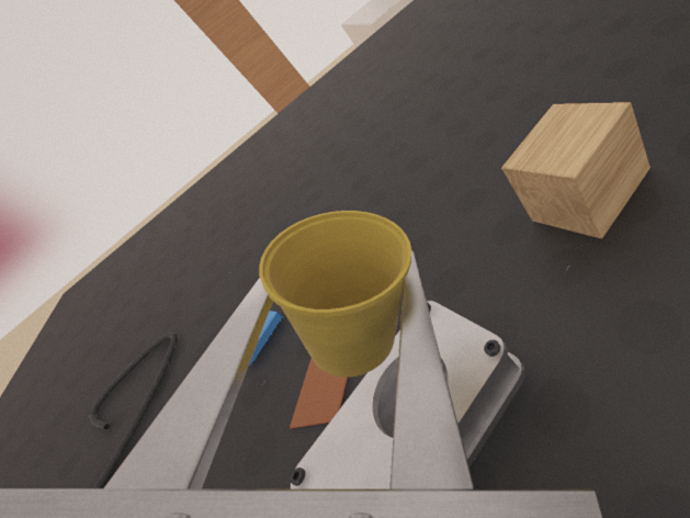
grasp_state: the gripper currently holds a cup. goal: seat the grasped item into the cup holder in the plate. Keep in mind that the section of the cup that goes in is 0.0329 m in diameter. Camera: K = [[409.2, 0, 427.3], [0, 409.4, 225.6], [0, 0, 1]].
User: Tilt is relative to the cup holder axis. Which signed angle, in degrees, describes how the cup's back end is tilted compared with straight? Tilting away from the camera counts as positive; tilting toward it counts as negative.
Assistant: -22°

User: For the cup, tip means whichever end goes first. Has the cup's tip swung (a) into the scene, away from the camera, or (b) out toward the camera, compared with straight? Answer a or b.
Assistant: a

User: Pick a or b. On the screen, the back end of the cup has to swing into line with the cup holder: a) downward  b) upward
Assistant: a

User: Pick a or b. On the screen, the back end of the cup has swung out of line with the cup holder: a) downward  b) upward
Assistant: b

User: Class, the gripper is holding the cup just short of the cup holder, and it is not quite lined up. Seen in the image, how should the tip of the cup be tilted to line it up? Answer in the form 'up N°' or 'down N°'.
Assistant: up 23°

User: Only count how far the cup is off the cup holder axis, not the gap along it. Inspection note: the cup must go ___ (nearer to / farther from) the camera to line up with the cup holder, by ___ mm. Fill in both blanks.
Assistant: Nearer to, 8 mm

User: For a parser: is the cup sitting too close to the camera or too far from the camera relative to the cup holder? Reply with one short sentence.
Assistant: It is too far from the camera.

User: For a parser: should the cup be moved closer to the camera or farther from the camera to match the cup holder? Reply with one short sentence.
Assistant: It should be moved closer to the camera.

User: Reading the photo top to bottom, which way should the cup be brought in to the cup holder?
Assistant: Toward the bottom

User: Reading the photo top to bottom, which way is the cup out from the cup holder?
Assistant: Toward the top
